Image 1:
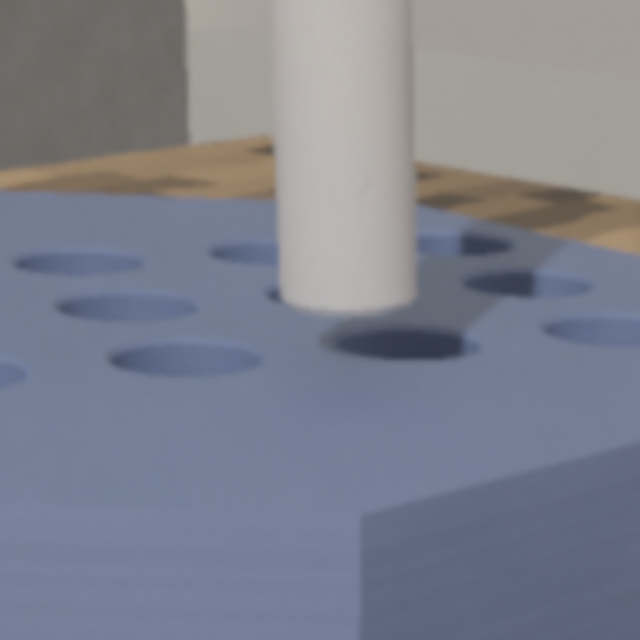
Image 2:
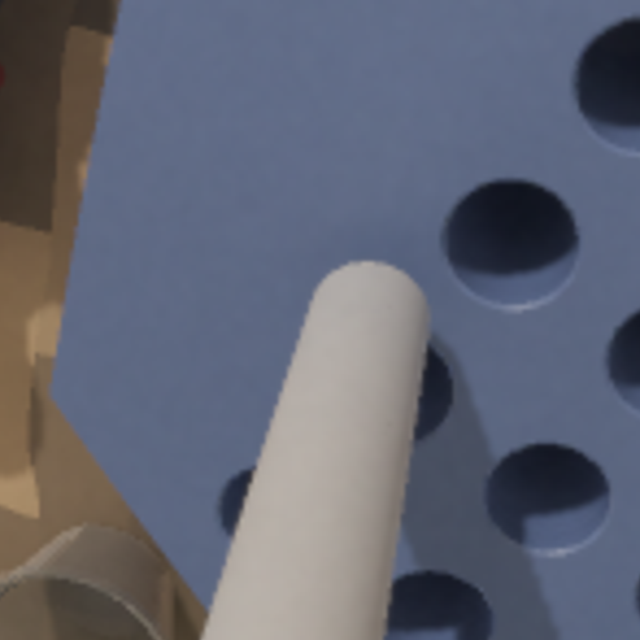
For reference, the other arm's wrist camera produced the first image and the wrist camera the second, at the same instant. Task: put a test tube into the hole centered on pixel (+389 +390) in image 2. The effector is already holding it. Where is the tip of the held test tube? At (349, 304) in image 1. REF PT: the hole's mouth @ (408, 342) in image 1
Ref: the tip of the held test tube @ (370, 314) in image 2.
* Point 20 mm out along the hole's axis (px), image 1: (410, 163)
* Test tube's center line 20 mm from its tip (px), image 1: (344, 113)
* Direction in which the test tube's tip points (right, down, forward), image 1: [-0.01, 0.91, 0.41]
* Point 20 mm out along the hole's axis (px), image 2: (369, 465)
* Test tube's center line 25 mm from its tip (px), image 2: (348, 407)
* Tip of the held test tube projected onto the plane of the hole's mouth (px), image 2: (378, 292)
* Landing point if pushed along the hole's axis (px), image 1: (349, 367)
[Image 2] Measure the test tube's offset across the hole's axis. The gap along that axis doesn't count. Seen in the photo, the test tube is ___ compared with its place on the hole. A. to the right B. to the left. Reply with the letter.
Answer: B
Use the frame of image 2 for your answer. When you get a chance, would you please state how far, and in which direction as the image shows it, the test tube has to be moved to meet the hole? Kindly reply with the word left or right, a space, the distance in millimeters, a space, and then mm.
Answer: right 4.9 mm
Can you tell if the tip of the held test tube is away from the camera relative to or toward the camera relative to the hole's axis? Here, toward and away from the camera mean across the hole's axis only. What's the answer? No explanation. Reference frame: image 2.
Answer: Toward
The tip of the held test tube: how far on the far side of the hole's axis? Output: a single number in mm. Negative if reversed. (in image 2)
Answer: -13.0
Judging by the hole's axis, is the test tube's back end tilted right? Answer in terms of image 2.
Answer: Yes
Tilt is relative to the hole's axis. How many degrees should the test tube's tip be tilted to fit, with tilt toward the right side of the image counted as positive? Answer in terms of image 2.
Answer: 1.8°
